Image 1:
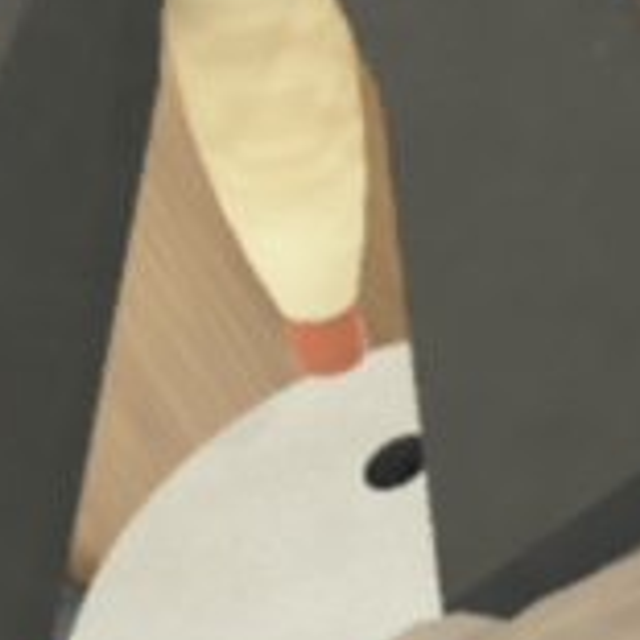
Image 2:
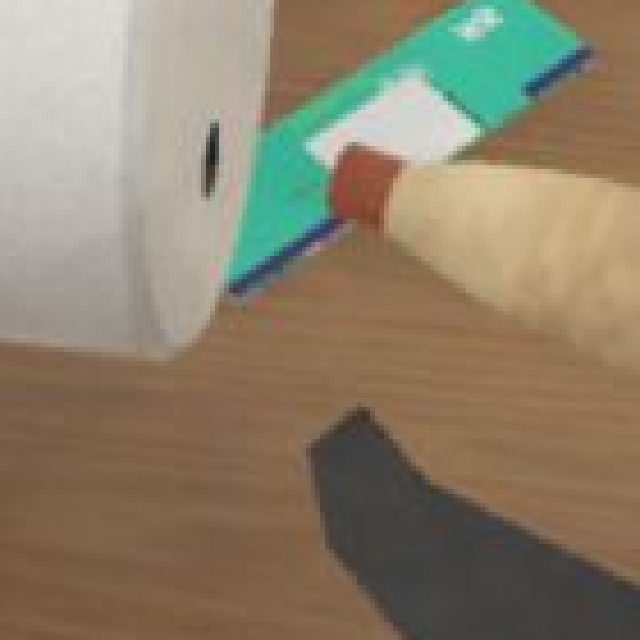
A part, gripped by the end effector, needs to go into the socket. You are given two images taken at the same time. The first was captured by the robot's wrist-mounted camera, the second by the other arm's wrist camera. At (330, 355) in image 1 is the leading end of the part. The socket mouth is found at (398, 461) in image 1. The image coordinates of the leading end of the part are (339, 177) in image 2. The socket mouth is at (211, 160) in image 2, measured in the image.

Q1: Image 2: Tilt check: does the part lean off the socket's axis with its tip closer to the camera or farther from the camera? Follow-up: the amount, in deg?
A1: 9° farther
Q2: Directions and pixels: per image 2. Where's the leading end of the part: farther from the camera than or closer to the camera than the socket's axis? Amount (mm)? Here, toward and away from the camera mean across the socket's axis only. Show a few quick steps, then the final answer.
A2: Image 2: tip at (339, 177), socket at (211, 160)
Image 1: tip at (330, 355), socket at (398, 461)
Let g be the gap along the axis, d the offset away from image 2's camera, and s the offset downward in image 2
s ≈ 0.2 mm
In image 2 it looks 10.9 mm out along the axis: 0.98 g + 0.19 d = 10.9
In image 1 it looks -0.5 mm across the axis (right is positive): -0.44 d + 0.9 s = -0.5
Solving: g = 10.8 mm, d = 1.5 mm
=> 1.5 mm farther
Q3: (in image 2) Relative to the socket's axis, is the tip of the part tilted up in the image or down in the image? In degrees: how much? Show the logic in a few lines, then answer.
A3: Tip at (339, 177)
20 mm back along its center line: (562, 255)
If it were straight, that would be at (579, 204)
The difference has a component of 51.8 px down in the image
At about 12.39 px/mm, that's 51.8 / 12.39 = 4.2 mm
Its tail end leans asin(4.2 / 20) = 12° that way, so its tip points up in the image
=> 12° up
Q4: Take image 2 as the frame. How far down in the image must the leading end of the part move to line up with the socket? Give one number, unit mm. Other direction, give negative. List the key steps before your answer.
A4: Tip at (339, 177), socket at (211, 160)
Gap along the axis ≈ 10.8 mm
Pushed straight in, it lands at (214, 162)
Its miss has a component of 2.2 px down in the image
Scale that way ≈ 11.99 px/mm
Offset = 2.2 / 11.99 = 0.2 mm
=> -0.2
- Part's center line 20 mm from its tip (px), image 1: (282, 140)
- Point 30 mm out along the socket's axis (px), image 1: (234, 173)
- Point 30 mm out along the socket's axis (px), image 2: (569, 200)
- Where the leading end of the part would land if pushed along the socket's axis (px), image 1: (388, 456)
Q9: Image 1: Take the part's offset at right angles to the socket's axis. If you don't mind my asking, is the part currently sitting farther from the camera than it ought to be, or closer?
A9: farther
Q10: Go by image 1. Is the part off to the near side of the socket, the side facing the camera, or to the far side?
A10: far
